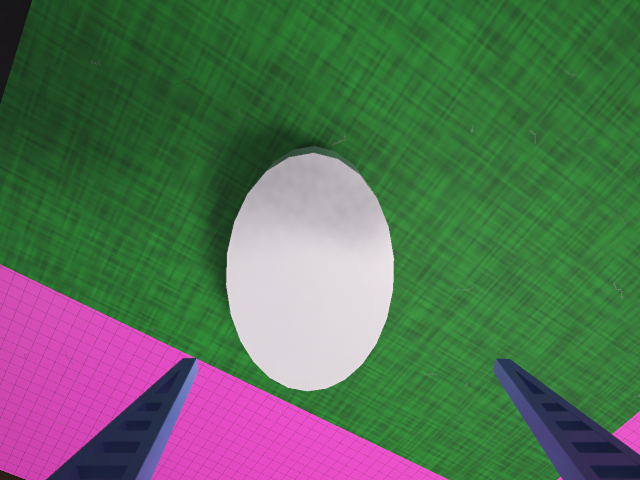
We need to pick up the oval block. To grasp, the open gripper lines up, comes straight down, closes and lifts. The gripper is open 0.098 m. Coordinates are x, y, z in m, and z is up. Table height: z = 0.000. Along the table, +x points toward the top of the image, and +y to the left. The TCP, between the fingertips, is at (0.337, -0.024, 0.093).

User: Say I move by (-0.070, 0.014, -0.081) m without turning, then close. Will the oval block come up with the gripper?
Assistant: No

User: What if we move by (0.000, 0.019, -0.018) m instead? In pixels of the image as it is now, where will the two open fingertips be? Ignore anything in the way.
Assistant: (163, 332) and (423, 333)

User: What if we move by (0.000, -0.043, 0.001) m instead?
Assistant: (328, 365) and (625, 366)

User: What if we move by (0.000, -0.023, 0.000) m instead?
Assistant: (266, 364) and (562, 364)

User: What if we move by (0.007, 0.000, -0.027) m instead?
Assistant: (217, 305) and (466, 306)

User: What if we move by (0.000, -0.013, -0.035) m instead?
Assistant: (255, 308) and (487, 309)

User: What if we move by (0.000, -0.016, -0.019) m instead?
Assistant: (255, 330) and (512, 331)
